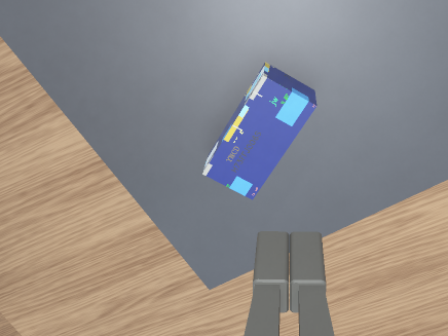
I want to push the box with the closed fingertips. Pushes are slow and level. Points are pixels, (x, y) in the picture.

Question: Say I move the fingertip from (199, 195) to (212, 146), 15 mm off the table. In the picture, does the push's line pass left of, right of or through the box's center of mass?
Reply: Left of it

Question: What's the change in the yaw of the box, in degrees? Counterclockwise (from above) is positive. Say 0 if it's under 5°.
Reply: -16
